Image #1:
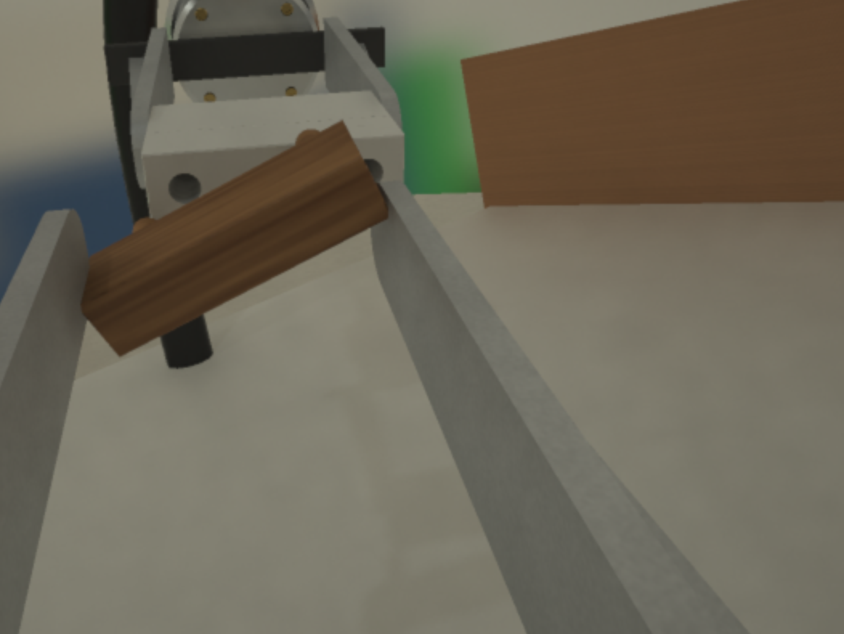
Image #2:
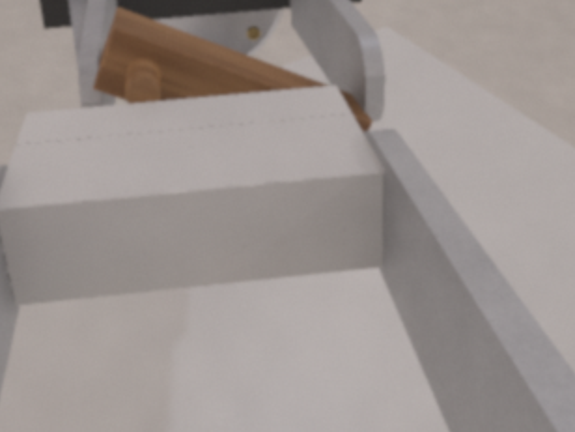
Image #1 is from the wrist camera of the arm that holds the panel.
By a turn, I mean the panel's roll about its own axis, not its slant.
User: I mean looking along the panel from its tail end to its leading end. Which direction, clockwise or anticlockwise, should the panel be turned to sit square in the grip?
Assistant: clockwise
